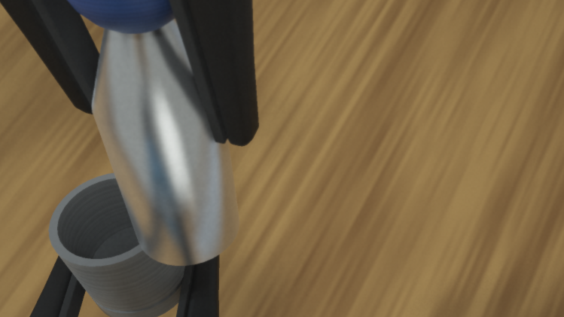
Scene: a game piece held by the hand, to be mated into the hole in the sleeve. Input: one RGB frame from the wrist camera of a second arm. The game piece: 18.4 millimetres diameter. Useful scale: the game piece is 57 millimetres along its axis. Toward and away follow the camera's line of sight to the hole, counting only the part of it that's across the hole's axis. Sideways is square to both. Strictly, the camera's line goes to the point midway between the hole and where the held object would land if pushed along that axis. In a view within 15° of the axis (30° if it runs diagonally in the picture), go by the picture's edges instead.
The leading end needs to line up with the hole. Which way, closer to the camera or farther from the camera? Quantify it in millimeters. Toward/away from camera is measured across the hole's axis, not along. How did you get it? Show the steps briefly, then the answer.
Leading end at x=189, y=227, hole at x=109, y=216
Gap along the axis ≈ 1.7 mm
Pushed straight in, it lands at x=191, y=232
Its miss has a component of 48.5 px closer to the camera
Scale that way ≈ 4.07 px/mm
Offset = 48.5 / 4.07 = 11.9 mm
Answer: farther, 11.9 mm
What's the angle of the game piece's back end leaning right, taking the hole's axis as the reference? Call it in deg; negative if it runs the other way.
5
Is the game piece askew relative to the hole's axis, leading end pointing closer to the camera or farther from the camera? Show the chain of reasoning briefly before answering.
Leading end at x=189, y=227
30 mm back along its center line: x=156, y=91
If it were straight, that would be at x=142, y=106
The difference has a component of 10.2 px farther from the camera
At about 4.64 px/mm, that's 10.2 / 4.64 = 2.2 mm
Its back end leans asin(2.2 / 30) = 4° that way, so its leading end points closer to the camera
Answer: closer
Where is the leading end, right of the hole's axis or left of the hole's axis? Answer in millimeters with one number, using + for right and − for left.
12.0
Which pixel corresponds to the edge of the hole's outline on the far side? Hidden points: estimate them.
x=95, y=183
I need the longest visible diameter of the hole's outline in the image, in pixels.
108 px
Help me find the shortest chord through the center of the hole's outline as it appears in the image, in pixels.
75 px
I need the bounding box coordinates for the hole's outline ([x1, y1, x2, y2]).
[57, 177, 160, 259]
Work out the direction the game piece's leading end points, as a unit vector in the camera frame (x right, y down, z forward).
[-0.04, 0.70, 0.72]
